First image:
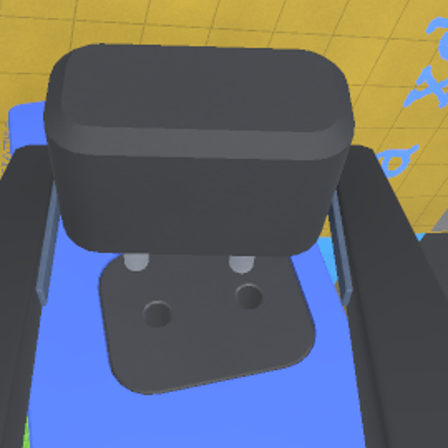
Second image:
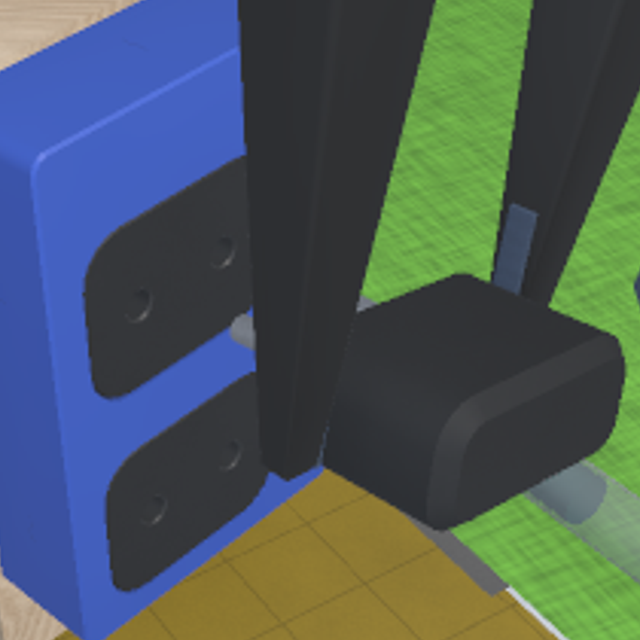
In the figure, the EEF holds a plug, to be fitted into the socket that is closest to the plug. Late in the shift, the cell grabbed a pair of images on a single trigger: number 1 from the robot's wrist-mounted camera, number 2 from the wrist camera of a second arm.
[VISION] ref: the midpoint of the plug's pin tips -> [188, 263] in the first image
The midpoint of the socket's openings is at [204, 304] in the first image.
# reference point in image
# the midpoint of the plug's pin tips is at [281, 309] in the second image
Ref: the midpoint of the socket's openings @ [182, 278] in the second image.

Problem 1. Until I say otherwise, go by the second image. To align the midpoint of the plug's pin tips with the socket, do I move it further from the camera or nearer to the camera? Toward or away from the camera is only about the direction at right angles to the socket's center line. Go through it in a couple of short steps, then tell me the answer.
The second image: tip at [281, 309], socket at [182, 278]
The first image: tip at [188, 263], socket at [204, 304]
Let g be the gap along the axis, d the offset away from the second image's camera, and s the offset downward in the second image
s ≈ -3.2 mm
In the second image it looks 15.6 mm out along the axis: 0.81 g + 0.58 d = 15.6
In the first image it looks -2.9 mm across the axis (right is positive): -0.84 d + 0.54 s = -2.9
Solving: g = 18.3 mm, d = 1.4 mm
So: Nearer

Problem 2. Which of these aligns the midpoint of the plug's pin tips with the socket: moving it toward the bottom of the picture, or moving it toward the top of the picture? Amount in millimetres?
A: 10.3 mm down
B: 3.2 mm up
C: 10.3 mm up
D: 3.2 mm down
D

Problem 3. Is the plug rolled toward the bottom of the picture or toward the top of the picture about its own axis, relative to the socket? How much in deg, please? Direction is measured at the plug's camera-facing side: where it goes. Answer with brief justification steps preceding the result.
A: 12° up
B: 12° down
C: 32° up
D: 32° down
Across its tip, its midline runs from [280, 321] to [283, 297]
Matched to the socket, that would run from [282, 320] to [281, 298]
So it's rolled about 12° toward the top of the picture
So: A

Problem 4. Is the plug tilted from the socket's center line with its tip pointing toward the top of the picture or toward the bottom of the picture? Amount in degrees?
2° down

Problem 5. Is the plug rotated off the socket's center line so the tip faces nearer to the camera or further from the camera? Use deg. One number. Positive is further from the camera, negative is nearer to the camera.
4

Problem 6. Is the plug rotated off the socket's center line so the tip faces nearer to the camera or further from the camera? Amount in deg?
4° further
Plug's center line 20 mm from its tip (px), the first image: [192, 201]
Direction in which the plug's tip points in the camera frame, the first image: [-0.04, 0.61, 0.79]
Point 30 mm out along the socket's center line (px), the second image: [327, 358]
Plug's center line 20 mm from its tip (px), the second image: [384, 359]
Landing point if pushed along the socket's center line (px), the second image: [196, 263]
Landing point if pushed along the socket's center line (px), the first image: [189, 313]
